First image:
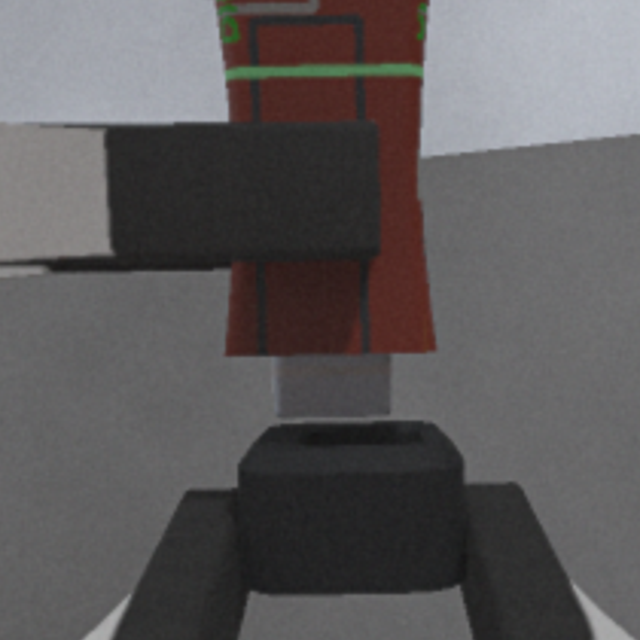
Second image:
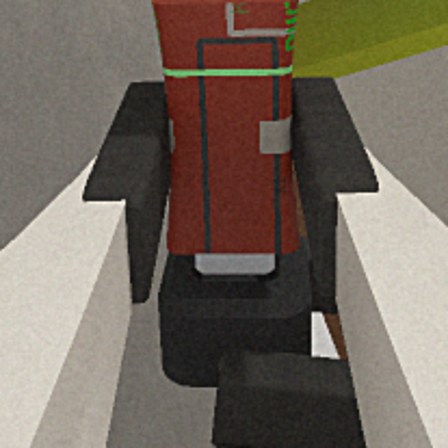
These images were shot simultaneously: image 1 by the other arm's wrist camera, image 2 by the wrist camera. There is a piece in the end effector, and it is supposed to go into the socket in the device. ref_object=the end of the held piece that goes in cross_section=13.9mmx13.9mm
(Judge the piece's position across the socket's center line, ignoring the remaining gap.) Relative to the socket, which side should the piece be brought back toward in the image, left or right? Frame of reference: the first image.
Right
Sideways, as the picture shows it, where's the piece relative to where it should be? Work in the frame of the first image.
Too far left
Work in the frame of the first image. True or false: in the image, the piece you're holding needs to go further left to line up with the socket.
False
